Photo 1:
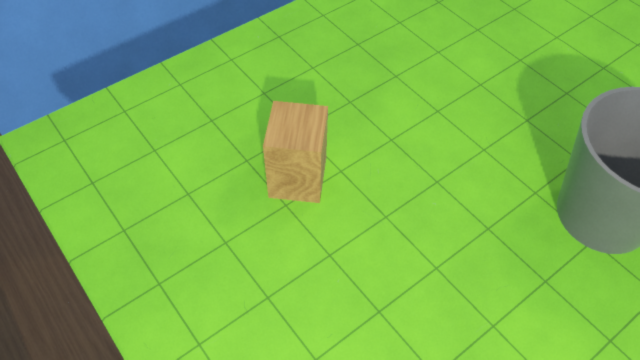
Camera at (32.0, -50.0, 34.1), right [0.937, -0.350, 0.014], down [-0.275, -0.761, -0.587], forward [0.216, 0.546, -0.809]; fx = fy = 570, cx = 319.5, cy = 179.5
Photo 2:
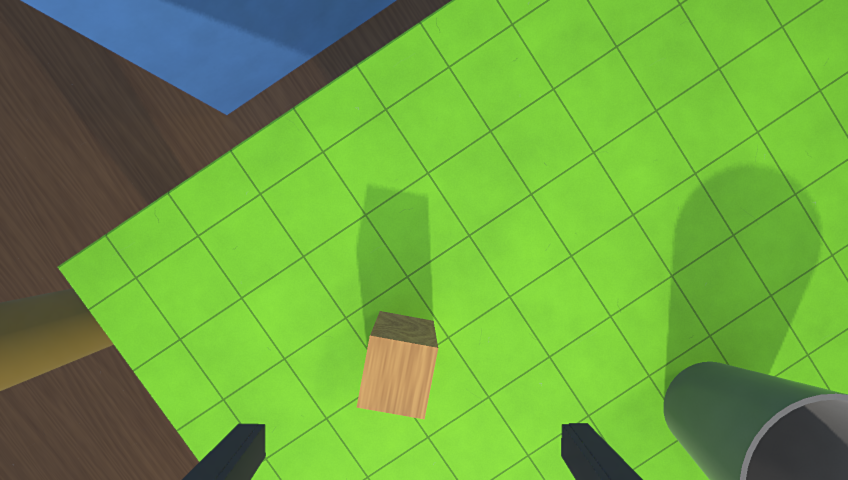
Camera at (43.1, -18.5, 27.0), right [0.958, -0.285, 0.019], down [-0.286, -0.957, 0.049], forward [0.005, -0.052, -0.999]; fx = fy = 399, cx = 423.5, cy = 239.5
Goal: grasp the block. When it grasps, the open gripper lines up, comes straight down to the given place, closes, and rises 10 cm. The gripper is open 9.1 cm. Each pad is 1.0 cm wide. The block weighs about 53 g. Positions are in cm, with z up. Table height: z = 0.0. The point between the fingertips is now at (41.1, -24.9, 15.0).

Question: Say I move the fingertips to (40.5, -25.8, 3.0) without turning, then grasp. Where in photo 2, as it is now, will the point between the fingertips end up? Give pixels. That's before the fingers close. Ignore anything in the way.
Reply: (410, 348)

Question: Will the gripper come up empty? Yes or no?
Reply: No
